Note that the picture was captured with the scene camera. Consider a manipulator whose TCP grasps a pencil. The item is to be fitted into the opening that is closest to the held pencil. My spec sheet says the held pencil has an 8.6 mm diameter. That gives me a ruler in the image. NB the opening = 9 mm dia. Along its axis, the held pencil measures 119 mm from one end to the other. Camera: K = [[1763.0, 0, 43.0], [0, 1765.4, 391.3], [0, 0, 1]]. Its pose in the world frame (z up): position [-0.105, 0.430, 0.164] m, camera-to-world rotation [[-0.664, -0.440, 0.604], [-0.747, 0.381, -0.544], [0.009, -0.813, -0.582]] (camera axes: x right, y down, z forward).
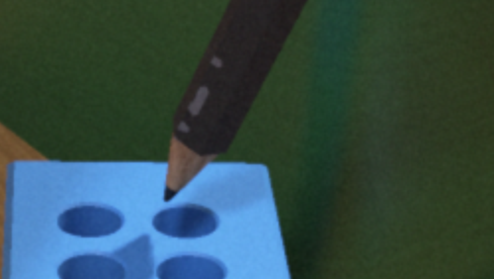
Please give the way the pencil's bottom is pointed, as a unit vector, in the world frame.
[0.36, 0.09, -0.93]

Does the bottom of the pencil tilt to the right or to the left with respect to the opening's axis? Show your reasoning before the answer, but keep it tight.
Bottom at [166, 200]
20 mm back along its center line: [223, 88]
If it were straight, that would be at [173, 64]
The difference has a component of 50.4 px to the right
At about 7.8 px/mm, that's 50.4 / 7.8 = 6.5 mm
Its tail end leans asin(6.5 / 20) = 19° that way, so its bottom points to the left
=> Left

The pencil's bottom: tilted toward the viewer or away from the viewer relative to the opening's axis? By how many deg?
Away, 11°

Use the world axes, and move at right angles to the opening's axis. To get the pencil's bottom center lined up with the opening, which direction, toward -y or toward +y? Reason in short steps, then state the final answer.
Move to the right ≈ 2.7 mm, along [-0.73, -0.68, 0.00]
Move away from the viewer ≈ 2.2 mm, along [0.68, -0.73, 0.00]
y: 2.7 × -0.68 + 2.2 × -0.73 = -3.4 mm
=> -y

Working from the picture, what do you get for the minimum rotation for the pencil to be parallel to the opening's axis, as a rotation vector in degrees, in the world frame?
[-5, 21, 0]

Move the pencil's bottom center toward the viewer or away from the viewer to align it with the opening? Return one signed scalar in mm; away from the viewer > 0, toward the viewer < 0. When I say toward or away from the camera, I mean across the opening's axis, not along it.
+2.2

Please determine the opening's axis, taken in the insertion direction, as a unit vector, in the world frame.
[0.00, 0.00, -1.00]
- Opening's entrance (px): [184, 220]
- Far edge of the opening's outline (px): [185, 204]
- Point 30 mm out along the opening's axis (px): [197, 16]
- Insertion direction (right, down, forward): [-0.01, 0.81, 0.58]
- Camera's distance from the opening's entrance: 24.5 cm
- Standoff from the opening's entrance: 4.3 mm
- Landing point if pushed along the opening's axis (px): [164, 227]
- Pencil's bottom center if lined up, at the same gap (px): [186, 193]
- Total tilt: 22°
